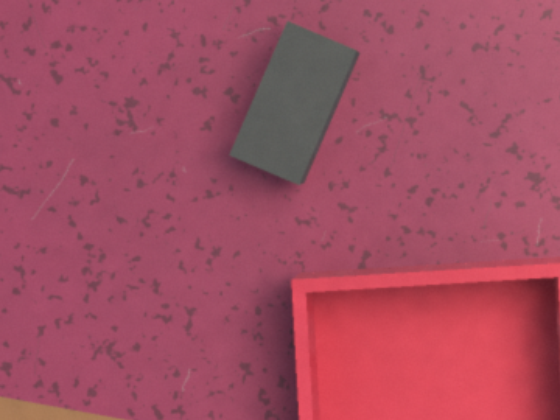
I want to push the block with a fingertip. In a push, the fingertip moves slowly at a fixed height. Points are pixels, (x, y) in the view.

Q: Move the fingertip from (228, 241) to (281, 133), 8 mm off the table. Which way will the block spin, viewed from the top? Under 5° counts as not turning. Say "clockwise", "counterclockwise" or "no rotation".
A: no rotation
